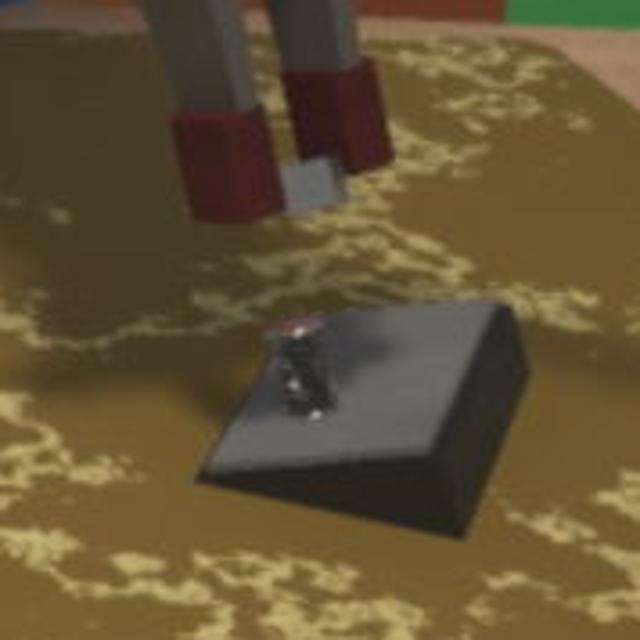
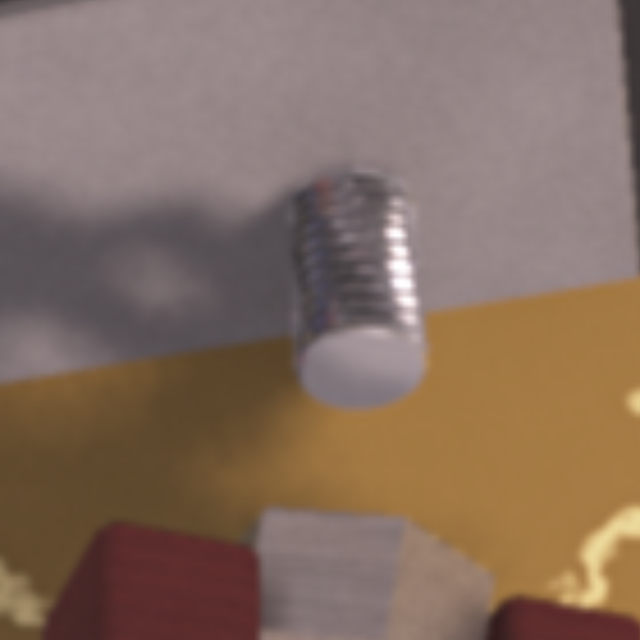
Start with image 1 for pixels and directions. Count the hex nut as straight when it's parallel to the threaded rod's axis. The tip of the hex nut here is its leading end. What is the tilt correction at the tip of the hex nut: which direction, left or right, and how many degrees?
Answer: Left, 3°
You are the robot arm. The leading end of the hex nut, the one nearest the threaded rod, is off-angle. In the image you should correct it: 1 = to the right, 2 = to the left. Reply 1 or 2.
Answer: 2
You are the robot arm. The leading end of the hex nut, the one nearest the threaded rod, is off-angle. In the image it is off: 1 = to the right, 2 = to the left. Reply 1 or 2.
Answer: 1
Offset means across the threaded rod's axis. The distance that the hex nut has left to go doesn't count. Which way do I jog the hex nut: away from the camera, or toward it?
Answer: away
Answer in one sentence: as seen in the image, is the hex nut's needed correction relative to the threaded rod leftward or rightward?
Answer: Its needed correction is leftward.
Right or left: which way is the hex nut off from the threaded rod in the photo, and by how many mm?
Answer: Right, 5 mm
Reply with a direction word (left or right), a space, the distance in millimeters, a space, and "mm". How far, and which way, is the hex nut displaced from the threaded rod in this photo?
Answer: right 5 mm
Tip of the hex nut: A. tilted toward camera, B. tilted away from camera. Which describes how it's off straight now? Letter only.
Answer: A
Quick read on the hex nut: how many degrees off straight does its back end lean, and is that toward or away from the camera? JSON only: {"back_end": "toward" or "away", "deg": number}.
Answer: {"back_end": "away", "deg": 15}
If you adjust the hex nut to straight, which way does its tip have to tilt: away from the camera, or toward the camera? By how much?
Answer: Away from the camera, 15 degrees
